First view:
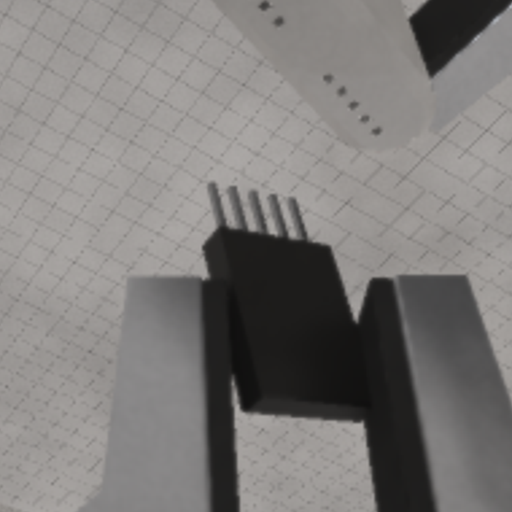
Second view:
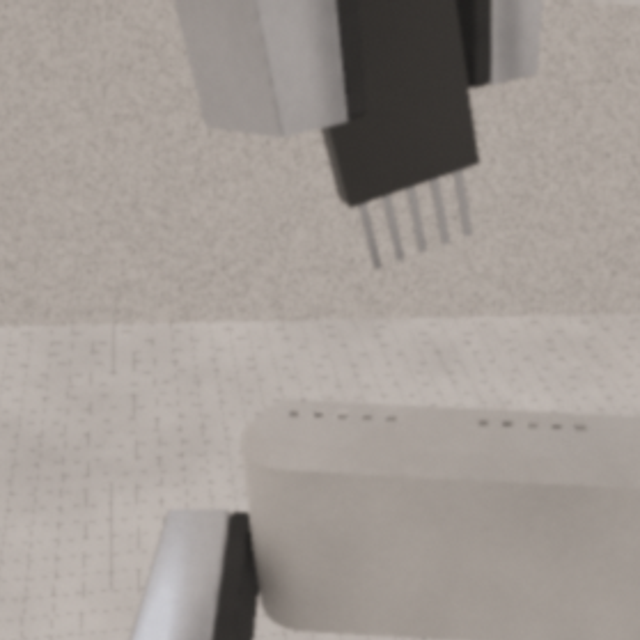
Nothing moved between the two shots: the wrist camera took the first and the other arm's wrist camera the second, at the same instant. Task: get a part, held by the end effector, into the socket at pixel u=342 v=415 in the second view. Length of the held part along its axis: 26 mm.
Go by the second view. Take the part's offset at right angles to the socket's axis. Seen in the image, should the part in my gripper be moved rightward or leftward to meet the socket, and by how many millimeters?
Leftward, 8.4 mm
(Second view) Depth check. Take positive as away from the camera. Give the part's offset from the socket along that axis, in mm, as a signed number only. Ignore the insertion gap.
+9.8
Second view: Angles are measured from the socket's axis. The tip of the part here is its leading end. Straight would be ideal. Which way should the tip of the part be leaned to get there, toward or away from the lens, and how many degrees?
Away from the lens, 2°
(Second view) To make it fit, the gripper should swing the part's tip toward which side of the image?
Left
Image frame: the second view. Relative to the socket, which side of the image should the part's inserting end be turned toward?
Left
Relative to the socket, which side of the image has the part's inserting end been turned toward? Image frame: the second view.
Right
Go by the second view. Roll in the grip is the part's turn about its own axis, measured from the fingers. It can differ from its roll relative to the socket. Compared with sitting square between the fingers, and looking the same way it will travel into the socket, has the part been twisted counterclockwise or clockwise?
clockwise
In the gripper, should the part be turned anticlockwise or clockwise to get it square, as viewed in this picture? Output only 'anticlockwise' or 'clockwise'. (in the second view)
anticlockwise
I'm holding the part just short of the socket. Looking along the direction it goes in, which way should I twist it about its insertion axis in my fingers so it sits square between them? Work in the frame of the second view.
Counterclockwise
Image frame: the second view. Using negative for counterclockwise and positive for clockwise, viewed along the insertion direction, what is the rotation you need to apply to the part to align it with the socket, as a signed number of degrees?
+24°
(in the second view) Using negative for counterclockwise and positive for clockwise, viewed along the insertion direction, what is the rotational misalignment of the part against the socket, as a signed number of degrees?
-24°
